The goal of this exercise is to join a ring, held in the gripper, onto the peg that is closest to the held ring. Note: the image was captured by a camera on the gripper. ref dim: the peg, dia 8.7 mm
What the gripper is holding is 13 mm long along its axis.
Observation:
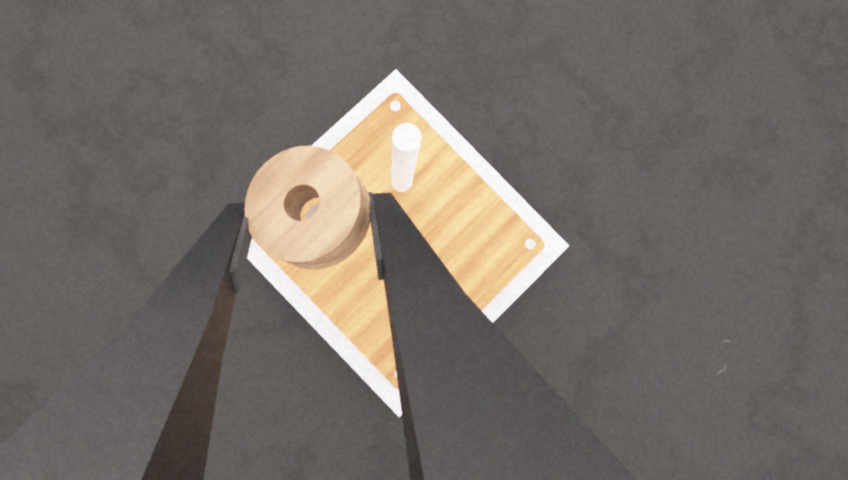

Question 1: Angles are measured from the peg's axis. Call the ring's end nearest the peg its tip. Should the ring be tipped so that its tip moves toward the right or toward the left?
Its tip should move toward the left.
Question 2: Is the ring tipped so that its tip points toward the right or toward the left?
Its tip points toward the right.
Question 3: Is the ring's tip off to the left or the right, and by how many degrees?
The right, 12°
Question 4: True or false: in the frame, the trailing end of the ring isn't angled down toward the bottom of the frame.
True
